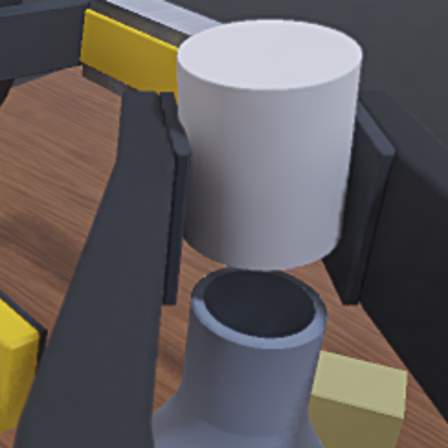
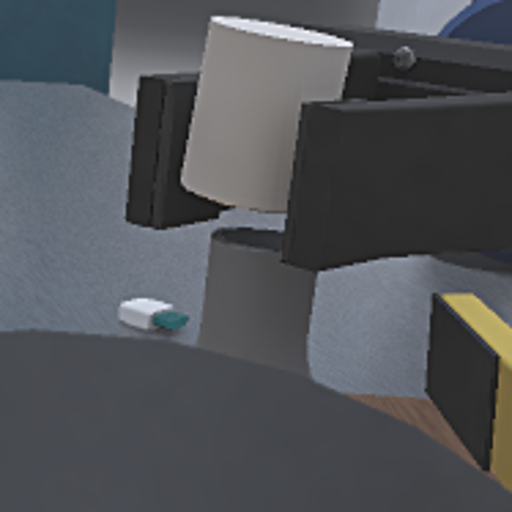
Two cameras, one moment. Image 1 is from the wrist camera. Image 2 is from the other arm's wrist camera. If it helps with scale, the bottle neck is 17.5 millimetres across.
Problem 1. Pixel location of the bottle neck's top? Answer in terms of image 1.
(258, 302)

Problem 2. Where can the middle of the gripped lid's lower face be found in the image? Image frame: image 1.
(258, 225)

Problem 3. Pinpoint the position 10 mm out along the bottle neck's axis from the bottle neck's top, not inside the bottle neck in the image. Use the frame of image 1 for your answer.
(269, 239)

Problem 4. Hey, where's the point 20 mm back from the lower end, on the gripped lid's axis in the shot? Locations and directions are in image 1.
(265, 87)

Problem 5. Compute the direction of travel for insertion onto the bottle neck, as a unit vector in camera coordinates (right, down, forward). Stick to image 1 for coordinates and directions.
[0.01, 0.85, 0.52]

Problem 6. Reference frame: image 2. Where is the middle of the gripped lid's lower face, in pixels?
(247, 194)

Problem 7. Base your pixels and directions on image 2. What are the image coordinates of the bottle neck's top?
(266, 238)

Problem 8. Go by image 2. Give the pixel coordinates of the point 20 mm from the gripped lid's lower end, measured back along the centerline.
(275, 62)

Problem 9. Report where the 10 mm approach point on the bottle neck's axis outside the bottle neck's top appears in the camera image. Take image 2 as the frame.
(274, 176)

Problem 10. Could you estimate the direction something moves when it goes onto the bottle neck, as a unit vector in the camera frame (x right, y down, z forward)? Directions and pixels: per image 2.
[-0.10, 0.95, 0.30]

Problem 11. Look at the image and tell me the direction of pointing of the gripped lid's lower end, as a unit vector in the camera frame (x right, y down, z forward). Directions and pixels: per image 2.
[-0.17, 0.93, 0.34]

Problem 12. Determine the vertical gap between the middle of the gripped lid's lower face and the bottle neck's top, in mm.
7.7 mm

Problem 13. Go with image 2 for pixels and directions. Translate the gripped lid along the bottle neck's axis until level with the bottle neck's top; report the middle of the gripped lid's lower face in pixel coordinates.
(241, 243)

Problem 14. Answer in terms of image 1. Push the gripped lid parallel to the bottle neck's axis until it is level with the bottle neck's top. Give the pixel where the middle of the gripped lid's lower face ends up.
(250, 272)

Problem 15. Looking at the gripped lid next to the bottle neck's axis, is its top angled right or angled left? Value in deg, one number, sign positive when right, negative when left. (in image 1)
-5

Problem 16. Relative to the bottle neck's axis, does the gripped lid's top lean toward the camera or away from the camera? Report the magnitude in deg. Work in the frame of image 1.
toward, 2°

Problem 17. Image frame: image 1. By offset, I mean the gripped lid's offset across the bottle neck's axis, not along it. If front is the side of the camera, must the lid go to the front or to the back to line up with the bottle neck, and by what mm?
To the front, 6.5 mm.

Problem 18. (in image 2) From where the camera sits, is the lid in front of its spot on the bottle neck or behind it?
in front
